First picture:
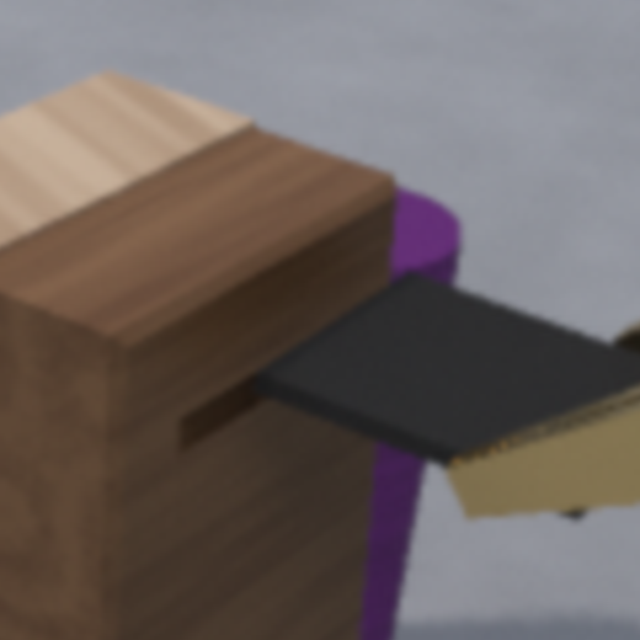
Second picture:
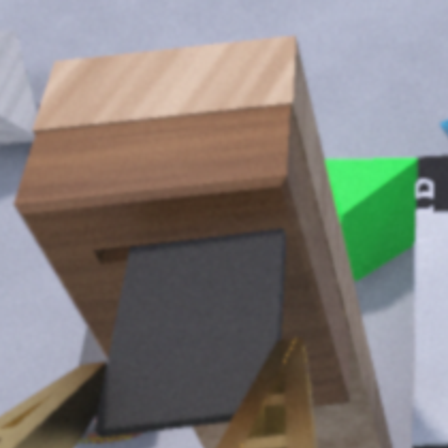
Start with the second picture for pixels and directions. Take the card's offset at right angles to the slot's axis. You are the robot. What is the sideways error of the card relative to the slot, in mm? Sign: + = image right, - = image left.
+4.8 mm
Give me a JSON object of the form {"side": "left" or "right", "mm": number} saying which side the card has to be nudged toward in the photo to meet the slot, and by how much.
{"side": "left", "mm": 4.8}
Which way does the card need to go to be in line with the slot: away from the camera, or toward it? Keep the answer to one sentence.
It needs to go away from the camera.
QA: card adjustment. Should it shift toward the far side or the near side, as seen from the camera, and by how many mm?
Far side, 5.5 mm
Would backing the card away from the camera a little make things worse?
No
